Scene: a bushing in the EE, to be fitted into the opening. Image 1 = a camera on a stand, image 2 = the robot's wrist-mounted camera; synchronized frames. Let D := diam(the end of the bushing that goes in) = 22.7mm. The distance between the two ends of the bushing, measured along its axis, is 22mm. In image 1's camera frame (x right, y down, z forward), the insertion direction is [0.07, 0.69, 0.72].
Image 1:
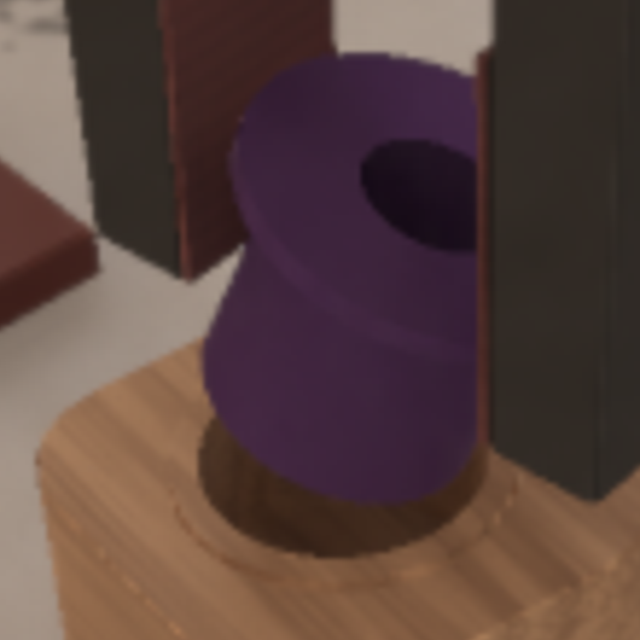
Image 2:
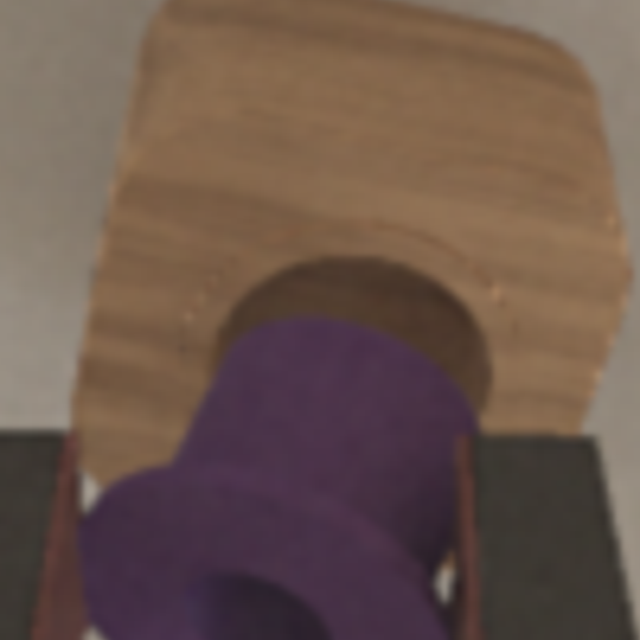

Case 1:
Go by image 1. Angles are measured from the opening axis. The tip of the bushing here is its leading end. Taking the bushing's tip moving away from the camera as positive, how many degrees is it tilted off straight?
4°
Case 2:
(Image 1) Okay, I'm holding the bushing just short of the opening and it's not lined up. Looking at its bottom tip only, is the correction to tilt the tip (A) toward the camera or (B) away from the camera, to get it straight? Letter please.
A
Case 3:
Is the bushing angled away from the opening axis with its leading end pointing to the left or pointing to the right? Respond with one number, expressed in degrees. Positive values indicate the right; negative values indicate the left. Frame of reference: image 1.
-22
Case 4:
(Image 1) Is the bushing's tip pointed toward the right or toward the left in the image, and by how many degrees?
Toward the left, 22°
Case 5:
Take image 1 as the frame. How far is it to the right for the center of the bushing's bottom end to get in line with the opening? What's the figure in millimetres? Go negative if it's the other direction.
0.0
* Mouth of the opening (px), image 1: (343, 454)
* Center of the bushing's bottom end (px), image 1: (338, 393)
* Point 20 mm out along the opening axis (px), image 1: (329, 261)
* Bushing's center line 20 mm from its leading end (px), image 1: (428, 211)
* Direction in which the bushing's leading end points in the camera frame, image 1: [-0.32, 0.63, 0.71]
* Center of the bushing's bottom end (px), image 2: (350, 422)
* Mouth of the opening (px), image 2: (350, 377)
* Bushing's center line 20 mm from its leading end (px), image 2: (265, 608)
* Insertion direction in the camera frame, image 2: [0.01, -0.59, 0.80]
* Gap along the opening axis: 6.5 mm
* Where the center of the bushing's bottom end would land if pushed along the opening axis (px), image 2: (350, 377)
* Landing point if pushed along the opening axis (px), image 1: (343, 454)
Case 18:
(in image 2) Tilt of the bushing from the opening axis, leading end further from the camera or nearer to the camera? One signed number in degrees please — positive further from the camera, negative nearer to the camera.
-13
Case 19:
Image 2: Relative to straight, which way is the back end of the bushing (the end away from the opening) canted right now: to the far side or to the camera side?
Far side
